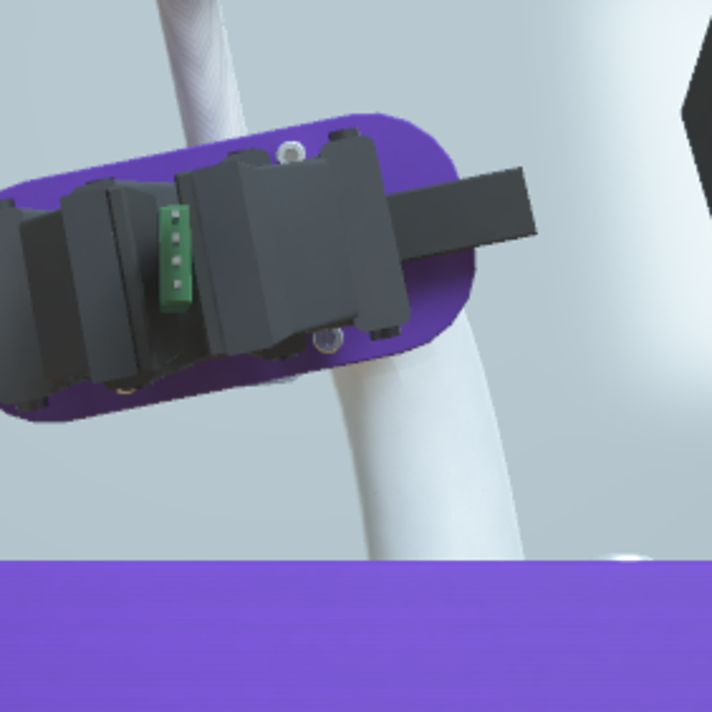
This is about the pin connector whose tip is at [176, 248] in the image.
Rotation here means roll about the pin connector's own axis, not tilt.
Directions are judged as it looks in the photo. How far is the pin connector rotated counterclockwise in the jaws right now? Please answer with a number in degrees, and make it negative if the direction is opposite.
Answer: -8.9
